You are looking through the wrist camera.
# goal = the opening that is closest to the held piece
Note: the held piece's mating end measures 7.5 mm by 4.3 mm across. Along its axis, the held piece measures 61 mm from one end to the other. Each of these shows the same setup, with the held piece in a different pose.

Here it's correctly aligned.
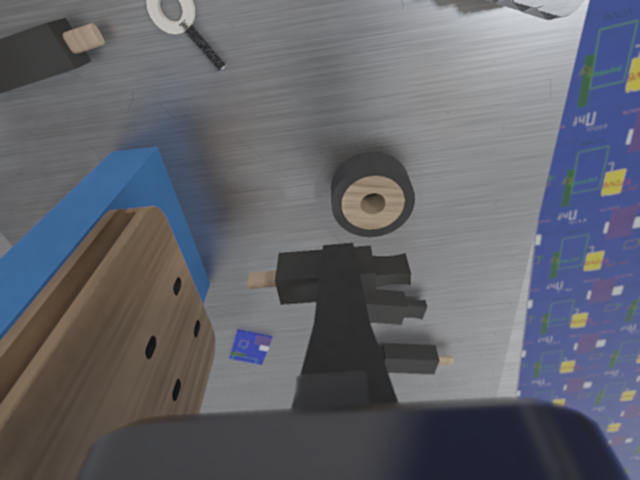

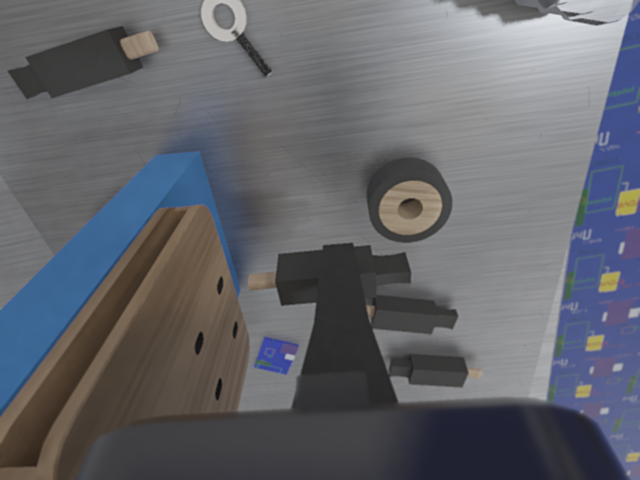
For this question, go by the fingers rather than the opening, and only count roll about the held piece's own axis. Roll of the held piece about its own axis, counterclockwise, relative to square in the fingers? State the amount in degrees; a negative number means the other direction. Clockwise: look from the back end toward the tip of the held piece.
0

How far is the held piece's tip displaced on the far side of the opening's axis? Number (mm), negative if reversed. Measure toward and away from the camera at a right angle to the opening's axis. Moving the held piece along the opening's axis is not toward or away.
-2.4

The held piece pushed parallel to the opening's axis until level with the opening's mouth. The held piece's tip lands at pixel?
(218, 284)

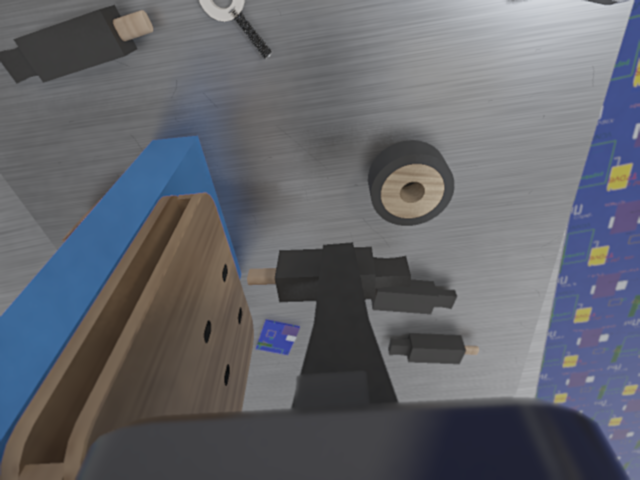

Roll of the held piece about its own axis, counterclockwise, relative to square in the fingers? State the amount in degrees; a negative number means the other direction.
0

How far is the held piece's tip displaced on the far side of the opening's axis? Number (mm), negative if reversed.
-2.5

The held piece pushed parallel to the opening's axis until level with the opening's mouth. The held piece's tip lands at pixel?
(223, 278)

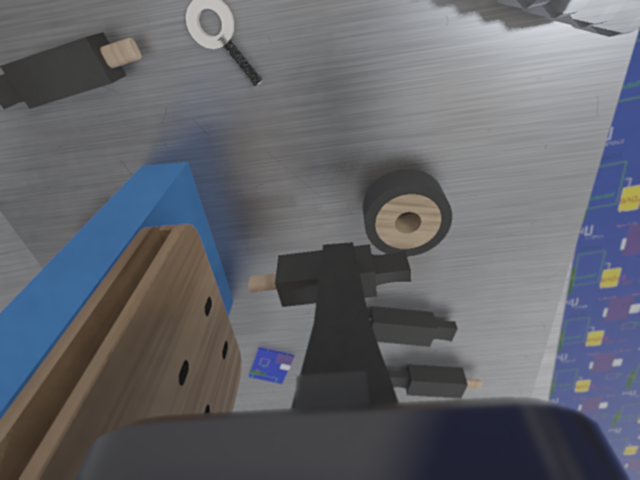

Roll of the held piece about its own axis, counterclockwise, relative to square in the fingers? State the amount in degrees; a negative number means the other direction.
0

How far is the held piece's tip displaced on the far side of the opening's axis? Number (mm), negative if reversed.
4.5

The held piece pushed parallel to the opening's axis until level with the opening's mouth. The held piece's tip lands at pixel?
(212, 286)
